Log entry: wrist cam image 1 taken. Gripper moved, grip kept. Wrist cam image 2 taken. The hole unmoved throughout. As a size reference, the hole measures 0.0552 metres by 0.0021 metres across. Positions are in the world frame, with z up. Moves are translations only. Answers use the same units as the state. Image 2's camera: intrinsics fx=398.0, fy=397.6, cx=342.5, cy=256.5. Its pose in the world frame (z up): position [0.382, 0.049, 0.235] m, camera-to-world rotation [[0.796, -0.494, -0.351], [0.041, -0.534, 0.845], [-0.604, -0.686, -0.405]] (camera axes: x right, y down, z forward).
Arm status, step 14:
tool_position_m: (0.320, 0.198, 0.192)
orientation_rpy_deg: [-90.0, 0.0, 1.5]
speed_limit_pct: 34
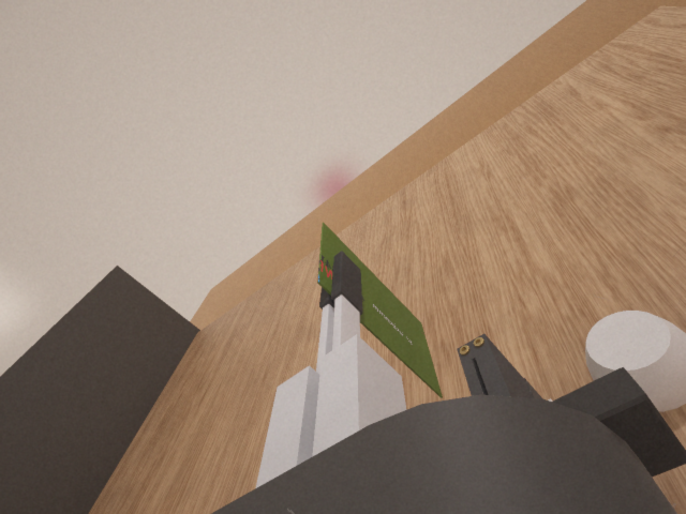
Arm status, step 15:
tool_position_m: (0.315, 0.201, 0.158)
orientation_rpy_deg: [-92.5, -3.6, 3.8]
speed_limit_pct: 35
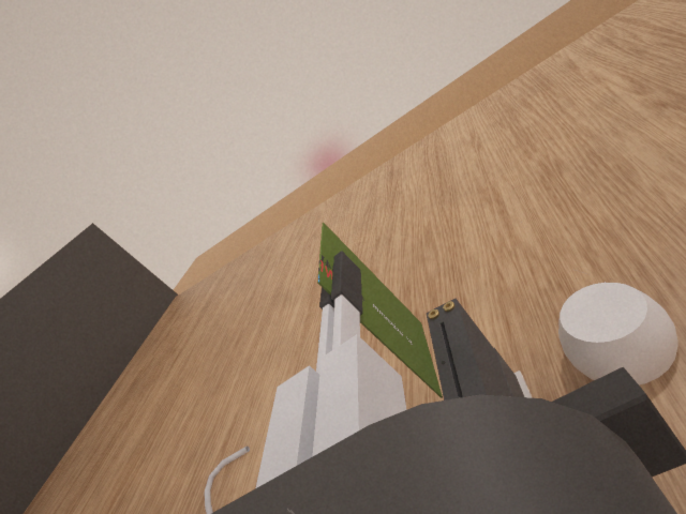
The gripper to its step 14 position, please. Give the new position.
(0.320, 0.198, 0.192)
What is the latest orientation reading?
[-92.5, -3.6, 3.8]
